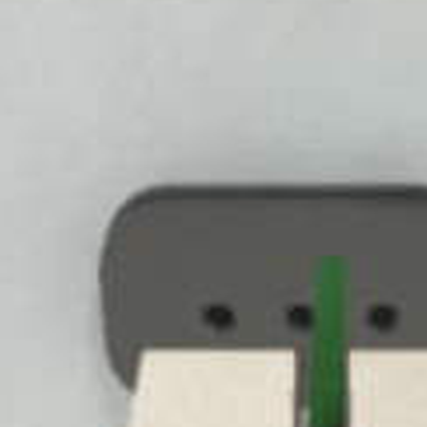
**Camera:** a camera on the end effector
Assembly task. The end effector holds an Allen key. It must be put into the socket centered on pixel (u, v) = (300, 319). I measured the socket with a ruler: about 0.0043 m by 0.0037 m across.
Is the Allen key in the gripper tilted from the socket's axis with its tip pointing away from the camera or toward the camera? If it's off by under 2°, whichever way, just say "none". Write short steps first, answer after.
Tip at [331, 267]
30 mm back along its center line: [325, 400]
If it were straight, that would be at [332, 412]
The difference has a component of 12.2 px toward the camera
At about 8.51 px/mm, that's 12.2 / 8.51 = 1.4 mm
Its tail end leans asin(1.4 / 30) = 3° that way, so its tip points away from the camera
Answer: away
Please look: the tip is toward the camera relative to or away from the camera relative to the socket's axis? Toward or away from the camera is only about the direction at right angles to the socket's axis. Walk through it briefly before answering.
Tip at [331, 267], socket at [300, 319]
Gap along the axis ≈ 18.2 mm
Pushed straight in, it lands at [330, 199]
Its miss has a component of 120.6 px toward the camera
Scale that way ≈ 6.85 px/mm
Offset = 120.6 / 6.85 = 17.6 mm
Answer: toward
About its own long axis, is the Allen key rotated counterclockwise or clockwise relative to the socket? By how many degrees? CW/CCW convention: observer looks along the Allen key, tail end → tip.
Hard to tell from this view: somewhere between 26° clockwise and 7° counterclockwise. A closer look or another angle would help.
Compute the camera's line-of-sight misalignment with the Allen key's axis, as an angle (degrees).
25
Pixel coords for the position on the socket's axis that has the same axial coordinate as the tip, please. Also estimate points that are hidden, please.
[298, 394]
